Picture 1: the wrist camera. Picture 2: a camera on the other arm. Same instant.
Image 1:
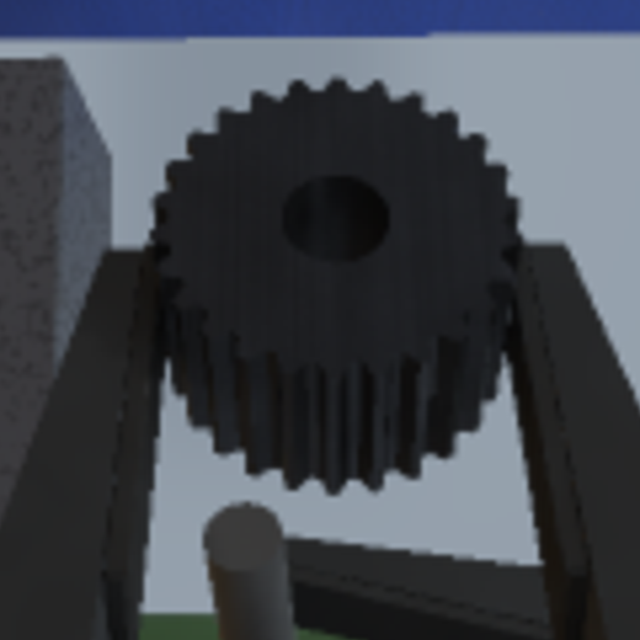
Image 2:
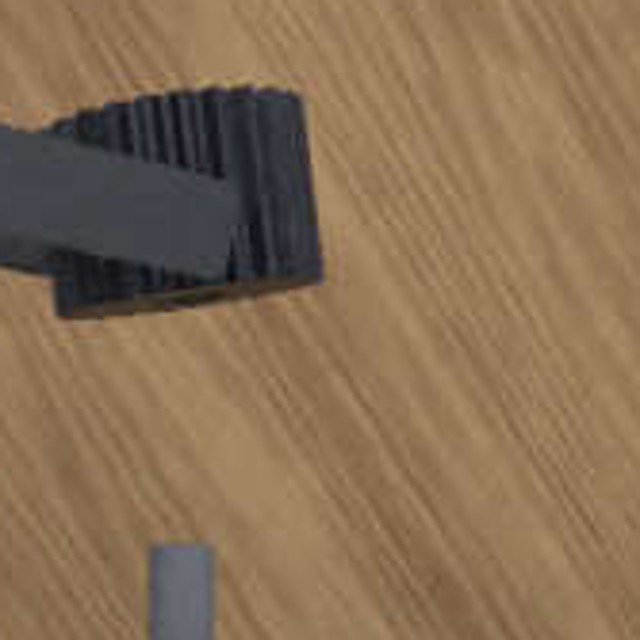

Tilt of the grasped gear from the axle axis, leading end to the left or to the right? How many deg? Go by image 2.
right, 8.0°
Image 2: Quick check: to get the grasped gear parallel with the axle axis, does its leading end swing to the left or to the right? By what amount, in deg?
left, 8.0°
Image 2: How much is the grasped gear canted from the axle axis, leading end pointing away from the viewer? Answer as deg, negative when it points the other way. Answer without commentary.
3.1
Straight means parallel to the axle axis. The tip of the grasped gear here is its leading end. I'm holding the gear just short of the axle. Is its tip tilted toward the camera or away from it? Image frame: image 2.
Away from the camera.
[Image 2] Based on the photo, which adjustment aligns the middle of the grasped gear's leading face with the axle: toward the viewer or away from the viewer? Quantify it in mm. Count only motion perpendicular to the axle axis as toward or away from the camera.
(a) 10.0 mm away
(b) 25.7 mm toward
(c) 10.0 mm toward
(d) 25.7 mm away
a
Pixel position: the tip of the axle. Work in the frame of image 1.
(242, 536)
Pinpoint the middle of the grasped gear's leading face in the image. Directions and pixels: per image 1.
(335, 343)
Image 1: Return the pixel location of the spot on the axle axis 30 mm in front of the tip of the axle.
(211, 326)
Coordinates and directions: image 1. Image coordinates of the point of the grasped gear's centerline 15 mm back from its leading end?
(335, 239)
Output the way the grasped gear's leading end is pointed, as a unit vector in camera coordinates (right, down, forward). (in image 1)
[0.02, 0.63, 0.78]
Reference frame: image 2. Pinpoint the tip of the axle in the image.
(180, 544)
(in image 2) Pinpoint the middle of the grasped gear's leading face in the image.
(190, 299)
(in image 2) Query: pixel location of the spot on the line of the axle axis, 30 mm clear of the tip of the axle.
(181, 277)
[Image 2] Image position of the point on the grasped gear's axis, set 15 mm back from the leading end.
(170, 151)
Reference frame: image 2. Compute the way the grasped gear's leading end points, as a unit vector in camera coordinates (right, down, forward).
[0.14, 0.98, 0.15]
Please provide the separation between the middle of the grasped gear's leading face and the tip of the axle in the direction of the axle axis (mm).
26.3 mm
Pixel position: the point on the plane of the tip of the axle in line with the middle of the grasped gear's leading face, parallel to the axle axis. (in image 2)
(189, 550)
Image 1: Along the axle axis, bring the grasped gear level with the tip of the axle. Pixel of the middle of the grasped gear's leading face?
(349, 525)
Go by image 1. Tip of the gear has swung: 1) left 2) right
1
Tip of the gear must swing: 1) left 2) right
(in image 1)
2
